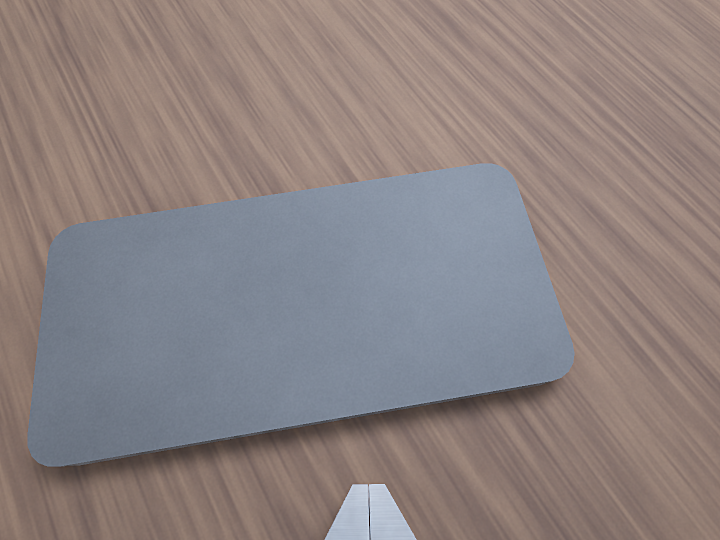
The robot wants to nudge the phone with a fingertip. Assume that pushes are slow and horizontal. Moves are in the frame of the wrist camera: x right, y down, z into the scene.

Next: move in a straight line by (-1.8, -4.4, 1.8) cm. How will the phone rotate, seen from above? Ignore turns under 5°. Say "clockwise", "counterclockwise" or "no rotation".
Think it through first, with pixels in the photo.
The push goes from (368, 496) to (310, 327).
In the photo, it goes mostly up.
The center of mass is at (299, 300).
The push's line passes through the center of mass.
Pushing up, through the center of mass, slides it with almost no turn.
Answer: no rotation
